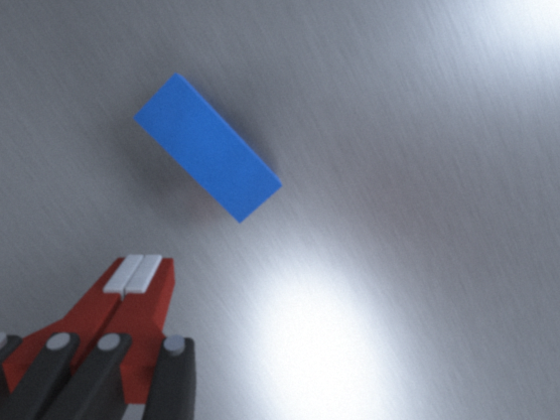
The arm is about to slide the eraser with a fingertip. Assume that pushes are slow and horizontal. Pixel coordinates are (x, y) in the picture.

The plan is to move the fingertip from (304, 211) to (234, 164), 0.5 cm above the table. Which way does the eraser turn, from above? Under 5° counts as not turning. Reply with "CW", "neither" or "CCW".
neither
